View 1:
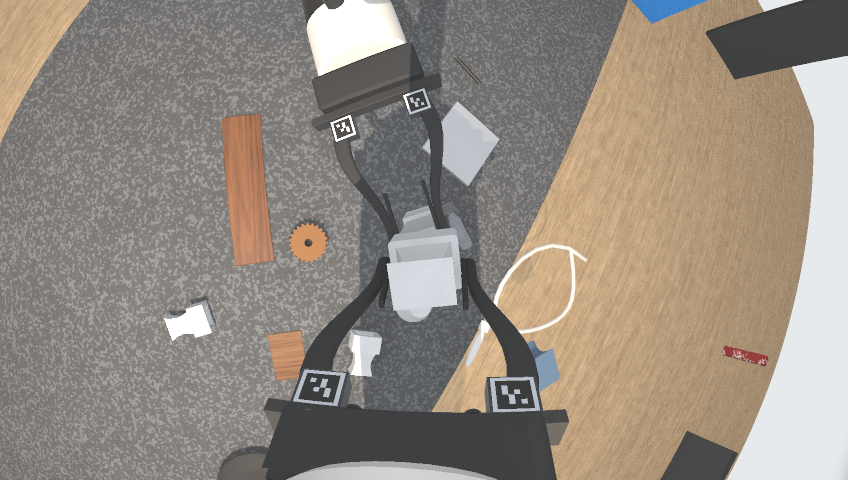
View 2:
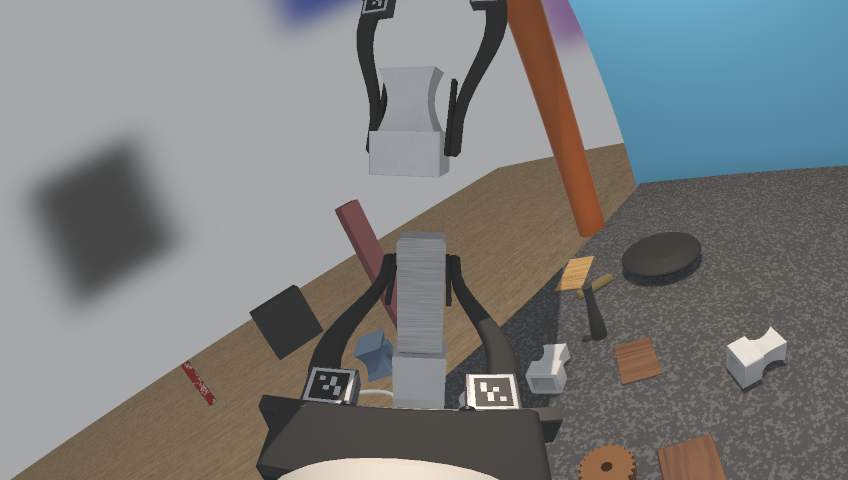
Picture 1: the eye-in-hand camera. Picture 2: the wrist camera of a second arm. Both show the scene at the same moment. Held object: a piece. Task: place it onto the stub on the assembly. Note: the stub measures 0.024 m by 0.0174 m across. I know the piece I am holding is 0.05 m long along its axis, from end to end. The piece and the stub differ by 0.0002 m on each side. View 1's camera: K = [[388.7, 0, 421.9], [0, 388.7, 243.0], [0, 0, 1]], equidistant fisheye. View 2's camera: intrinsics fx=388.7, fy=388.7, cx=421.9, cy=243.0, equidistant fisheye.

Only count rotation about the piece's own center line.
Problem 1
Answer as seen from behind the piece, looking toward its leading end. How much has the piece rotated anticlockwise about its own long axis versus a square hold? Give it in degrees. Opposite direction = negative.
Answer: 7
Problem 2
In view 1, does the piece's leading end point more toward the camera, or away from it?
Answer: away
